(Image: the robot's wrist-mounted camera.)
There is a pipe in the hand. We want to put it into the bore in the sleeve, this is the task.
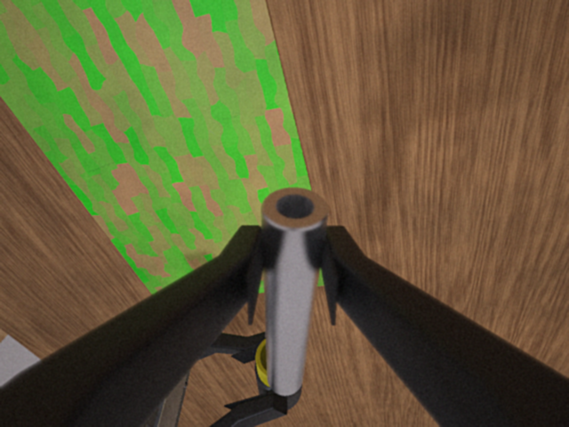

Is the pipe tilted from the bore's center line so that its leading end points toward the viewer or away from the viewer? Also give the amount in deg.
Away, 1 degree

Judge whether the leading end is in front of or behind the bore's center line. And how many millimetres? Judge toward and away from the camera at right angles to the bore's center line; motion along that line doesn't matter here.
In front, 11.0 mm

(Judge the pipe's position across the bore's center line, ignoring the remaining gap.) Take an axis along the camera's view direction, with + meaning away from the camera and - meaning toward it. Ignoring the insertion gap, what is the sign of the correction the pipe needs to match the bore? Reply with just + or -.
+

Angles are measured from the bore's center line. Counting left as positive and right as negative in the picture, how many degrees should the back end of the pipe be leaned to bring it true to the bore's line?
2°

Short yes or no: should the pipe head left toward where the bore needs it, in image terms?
Yes

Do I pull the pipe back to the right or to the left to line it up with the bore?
left

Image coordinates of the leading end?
[285, 375]

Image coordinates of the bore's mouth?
[278, 355]

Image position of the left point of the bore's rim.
[259, 356]

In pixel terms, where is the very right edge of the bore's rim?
[296, 354]

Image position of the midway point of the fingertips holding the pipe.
[292, 243]

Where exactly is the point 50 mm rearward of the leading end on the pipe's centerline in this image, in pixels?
[288, 326]

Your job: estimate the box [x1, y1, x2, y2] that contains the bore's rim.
[259, 338, 296, 374]

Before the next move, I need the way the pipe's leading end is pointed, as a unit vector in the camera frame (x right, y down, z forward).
[-0.04, 0.76, 0.65]

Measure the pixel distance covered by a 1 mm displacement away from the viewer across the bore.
1.8

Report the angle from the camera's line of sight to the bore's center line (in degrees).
25 degrees

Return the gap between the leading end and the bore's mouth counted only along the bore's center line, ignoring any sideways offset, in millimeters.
0.5 mm

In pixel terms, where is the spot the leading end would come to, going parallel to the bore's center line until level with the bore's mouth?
[285, 375]
